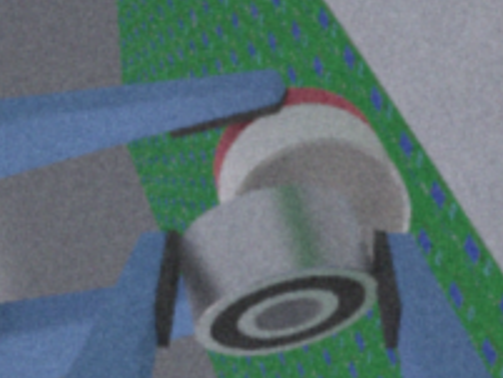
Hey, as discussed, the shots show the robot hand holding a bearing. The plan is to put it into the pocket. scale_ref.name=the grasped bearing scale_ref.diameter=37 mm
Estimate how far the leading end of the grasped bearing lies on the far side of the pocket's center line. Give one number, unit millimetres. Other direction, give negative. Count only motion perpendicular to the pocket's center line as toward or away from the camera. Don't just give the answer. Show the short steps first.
Leading end at [266, 235], pocket at [319, 223]
Gap along the axis ≈ 9.9 mm
Pushed straight in, it lands at [260, 212]
Its miss has a component of 29.3 px nearer to the camera
Scale that way ≈ 4.09 px/mm
Offset = 29.3 / 4.09 = 7.2 mm
Answer: -7.2
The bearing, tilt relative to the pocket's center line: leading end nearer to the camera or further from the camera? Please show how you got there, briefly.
If it were straight, the bearing would be seen about 30° from end-on
It's seen about 62° from end-on
Its tail end leans 62 - 30 = 32° further from the camera, so its leading end points nearer to the camera
Answer: Nearer
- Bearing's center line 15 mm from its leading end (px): [285, 301]
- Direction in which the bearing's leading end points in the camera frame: [-0.23, -0.87, 0.44]
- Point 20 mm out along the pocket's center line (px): [338, 272]
